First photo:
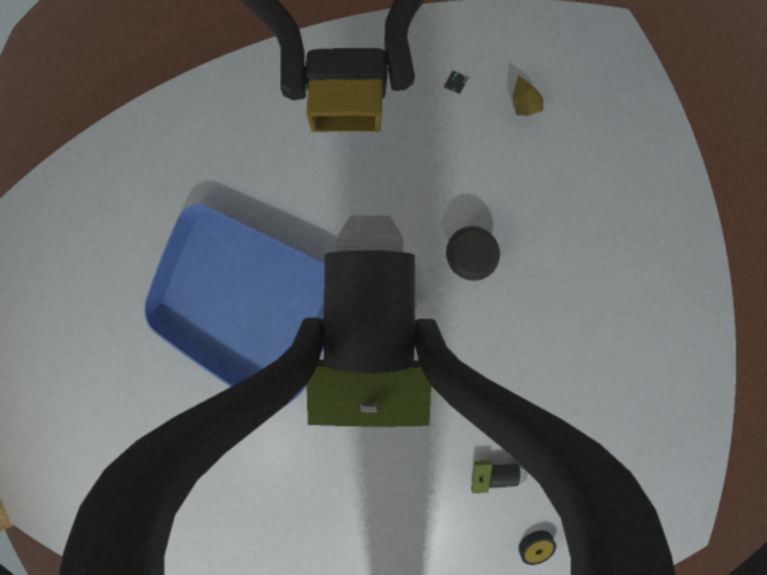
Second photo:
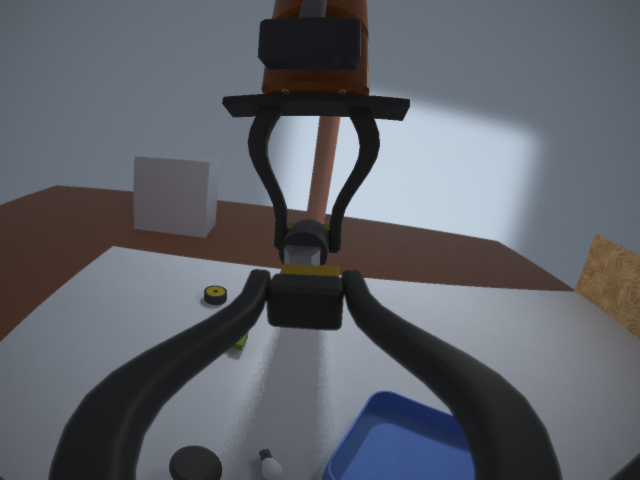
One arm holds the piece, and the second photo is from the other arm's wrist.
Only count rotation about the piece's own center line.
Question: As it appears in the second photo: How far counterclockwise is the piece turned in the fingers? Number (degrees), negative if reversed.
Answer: 0.0
